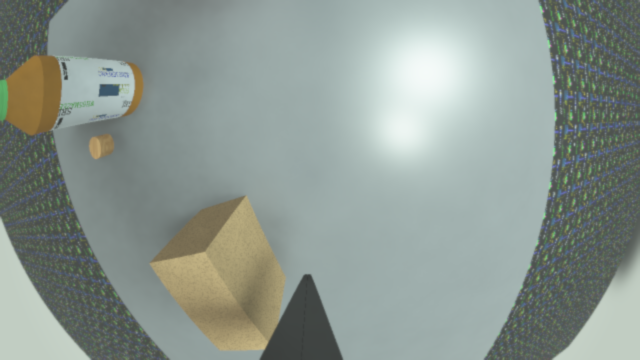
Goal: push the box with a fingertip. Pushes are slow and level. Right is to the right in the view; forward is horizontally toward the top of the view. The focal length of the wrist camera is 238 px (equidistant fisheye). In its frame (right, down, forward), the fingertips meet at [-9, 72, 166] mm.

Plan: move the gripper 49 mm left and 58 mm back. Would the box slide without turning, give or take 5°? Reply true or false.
false

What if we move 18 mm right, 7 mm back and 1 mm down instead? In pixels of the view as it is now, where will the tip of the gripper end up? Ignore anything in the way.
[332, 282]

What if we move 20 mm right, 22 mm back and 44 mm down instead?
[331, 263]

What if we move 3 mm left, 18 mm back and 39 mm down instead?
[307, 264]

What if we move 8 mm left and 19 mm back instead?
[298, 294]

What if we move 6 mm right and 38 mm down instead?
[316, 249]

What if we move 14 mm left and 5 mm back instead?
[289, 281]

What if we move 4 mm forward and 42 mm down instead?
[309, 242]
